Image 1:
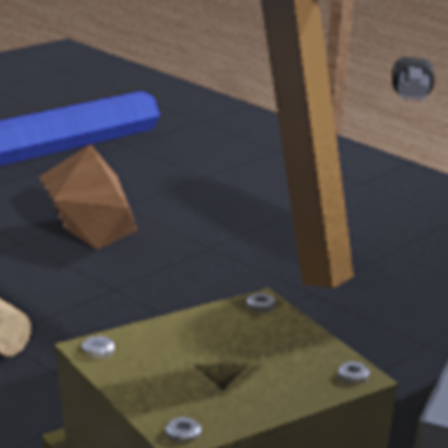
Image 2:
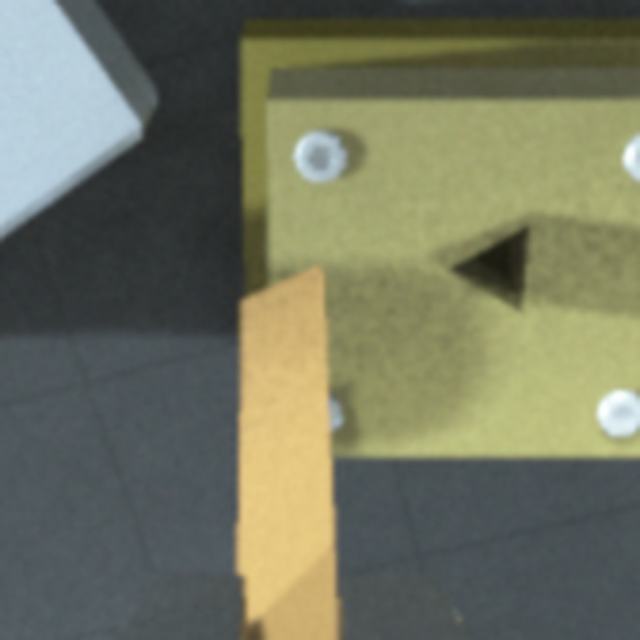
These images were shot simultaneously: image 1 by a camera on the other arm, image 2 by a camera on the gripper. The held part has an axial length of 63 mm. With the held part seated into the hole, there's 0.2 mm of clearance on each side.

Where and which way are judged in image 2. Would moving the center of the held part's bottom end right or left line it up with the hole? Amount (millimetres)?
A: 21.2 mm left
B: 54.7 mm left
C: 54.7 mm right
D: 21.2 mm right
D
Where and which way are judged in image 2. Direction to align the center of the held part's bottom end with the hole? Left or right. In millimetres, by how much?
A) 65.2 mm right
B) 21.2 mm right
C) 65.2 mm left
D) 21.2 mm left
B
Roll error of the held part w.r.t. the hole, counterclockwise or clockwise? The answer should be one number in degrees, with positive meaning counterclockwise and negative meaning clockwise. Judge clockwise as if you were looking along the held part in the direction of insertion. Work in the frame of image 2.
0
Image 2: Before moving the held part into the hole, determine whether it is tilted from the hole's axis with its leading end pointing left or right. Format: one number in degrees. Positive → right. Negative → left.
+4
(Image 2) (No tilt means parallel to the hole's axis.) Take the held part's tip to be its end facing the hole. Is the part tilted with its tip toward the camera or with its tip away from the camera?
It's tilted 20° with its tip toward the camera.
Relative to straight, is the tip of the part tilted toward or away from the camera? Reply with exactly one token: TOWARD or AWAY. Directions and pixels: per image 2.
TOWARD
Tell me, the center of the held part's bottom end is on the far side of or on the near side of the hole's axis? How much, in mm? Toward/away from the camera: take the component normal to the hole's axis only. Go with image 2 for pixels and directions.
5.5 mm to the near side
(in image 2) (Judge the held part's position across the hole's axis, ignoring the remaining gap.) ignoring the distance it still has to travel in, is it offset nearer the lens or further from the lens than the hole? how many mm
nearer the lens, 5.5 mm
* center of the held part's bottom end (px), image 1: x=329, y=282
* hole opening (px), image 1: x=221, y=372
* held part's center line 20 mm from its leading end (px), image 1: x=313, y=160
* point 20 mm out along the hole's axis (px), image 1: x=223, y=263
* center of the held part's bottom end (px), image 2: x=295, y=300
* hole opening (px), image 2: x=499, y=269
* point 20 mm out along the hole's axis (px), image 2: x=525, y=327
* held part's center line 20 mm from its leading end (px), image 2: x=298, y=436
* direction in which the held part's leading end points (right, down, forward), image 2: [-0.01, -0.75, 0.66]
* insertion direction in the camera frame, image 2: [0.00, -0.47, 0.88]
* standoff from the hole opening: 11.6 mm
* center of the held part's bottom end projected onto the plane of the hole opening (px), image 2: x=295, y=268
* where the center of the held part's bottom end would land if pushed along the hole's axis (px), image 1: x=323, y=341
